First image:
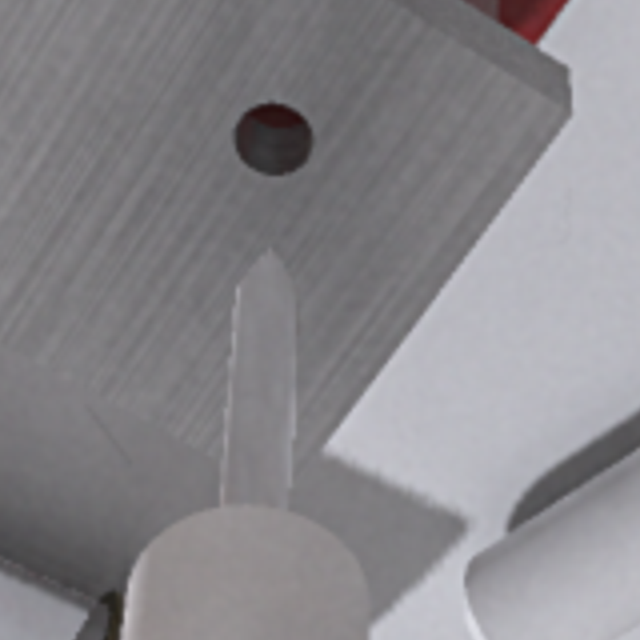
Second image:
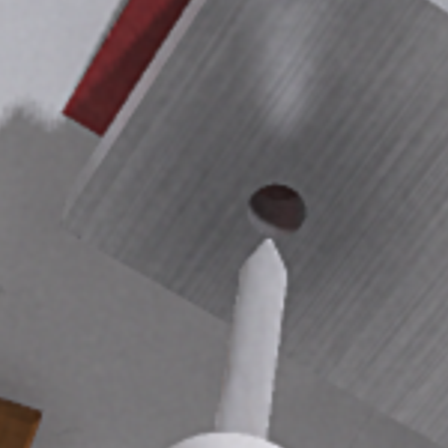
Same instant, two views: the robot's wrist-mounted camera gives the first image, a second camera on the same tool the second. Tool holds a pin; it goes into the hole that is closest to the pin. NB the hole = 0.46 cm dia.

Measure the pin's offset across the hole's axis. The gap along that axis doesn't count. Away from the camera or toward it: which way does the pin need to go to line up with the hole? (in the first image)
toward

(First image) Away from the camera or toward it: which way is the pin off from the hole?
away
